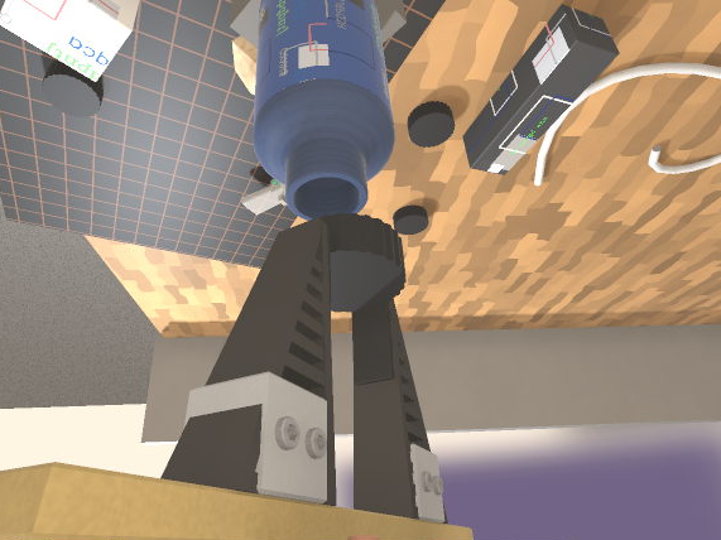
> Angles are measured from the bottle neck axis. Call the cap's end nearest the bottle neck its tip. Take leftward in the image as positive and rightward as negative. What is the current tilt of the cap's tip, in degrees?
-1.8°
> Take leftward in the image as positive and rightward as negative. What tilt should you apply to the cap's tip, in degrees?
1.8°
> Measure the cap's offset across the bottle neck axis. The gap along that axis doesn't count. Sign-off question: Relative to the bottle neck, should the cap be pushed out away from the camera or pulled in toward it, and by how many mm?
Out away from the camera, 6.8 mm
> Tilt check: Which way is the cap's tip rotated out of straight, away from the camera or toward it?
The tip is rotated 3.1° away from the camera.
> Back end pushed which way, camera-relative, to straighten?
Away from the camera.
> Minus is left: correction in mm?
-4.2 mm
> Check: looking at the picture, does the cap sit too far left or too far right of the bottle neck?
Too far right
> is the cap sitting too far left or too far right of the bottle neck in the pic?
too far right
